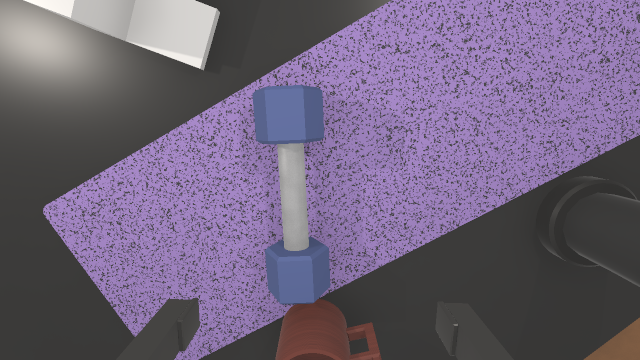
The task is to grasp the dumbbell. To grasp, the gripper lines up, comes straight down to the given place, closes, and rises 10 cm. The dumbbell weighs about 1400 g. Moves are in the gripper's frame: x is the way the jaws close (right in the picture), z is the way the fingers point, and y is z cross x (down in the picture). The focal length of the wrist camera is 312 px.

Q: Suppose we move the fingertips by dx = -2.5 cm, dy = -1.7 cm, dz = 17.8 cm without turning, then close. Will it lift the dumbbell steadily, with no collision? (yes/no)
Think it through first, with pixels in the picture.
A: Open fingertips: (241, 189) and (346, 191)
Their height above the table: 0.8 cm
Way in: clear.
The fingers overlap it by 3.1 cm from their tips.
Width at the pads: 2.3 cm
Once gripped, the pads press on it about 15° from head-on.
Weight: about 1400 g
Center of mass: (293, 195), 0.1 cm horizontally from the middle of where it's gripped
The pads can hold that.
Answer: yes

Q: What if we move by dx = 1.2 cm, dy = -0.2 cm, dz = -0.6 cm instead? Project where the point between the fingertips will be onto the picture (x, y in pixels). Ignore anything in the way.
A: (346, 317)

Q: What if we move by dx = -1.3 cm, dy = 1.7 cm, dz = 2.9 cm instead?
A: (293, 309)
